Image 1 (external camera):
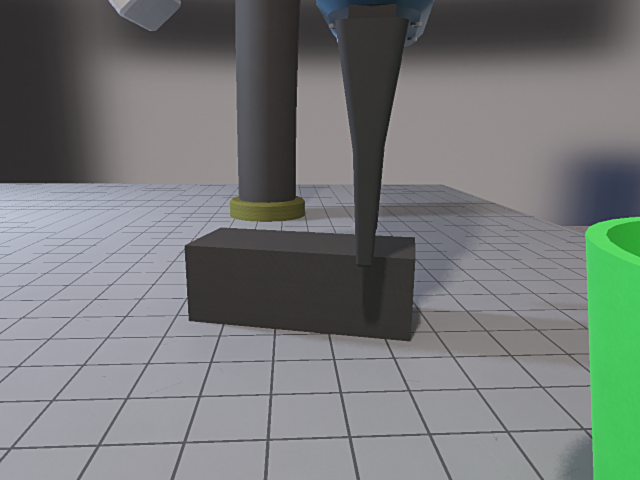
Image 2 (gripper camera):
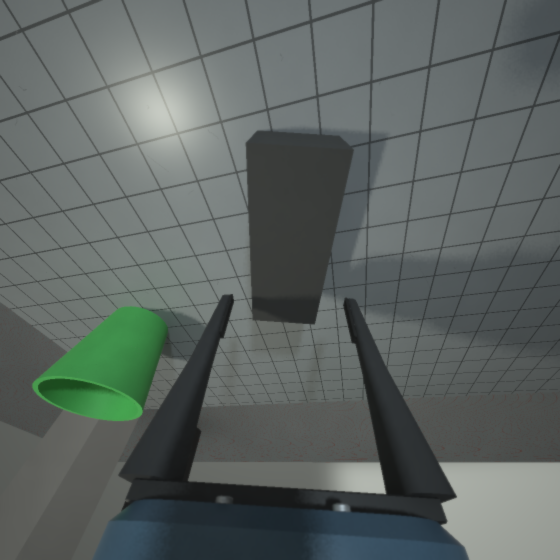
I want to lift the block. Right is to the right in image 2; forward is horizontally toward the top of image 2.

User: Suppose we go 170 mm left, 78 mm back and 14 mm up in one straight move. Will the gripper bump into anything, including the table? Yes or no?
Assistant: Yes
